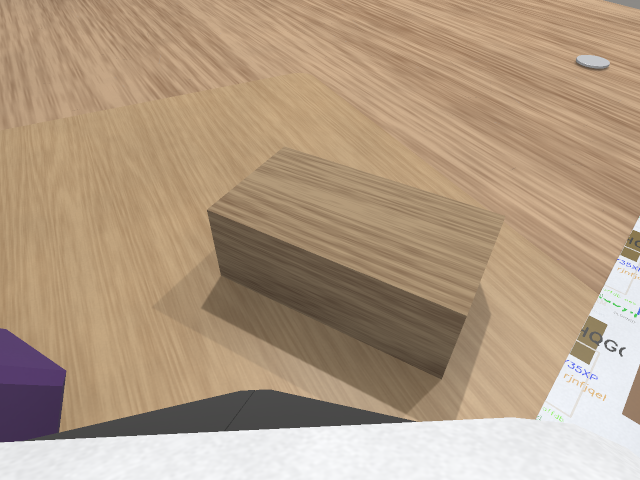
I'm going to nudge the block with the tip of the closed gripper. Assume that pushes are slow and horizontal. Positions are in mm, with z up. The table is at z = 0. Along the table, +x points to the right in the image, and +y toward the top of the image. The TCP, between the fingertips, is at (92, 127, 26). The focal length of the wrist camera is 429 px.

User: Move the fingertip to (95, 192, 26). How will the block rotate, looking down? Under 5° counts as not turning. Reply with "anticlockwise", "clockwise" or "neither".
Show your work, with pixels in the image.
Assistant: The push goes from (256, 408) to (286, 227).
In the image, it goes mostly up.
The center of mass is at (352, 248). Projected to the push's height, it's at (354, 227).
The push's line passes left of the center of mass.
Pushing up, left of the center of mass, turns it clockwise.
Answer: clockwise

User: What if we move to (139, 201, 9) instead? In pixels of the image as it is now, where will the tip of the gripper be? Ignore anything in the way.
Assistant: (401, 248)

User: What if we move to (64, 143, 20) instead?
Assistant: (163, 361)

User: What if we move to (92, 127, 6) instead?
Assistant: (263, 443)

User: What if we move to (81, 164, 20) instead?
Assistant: (234, 303)
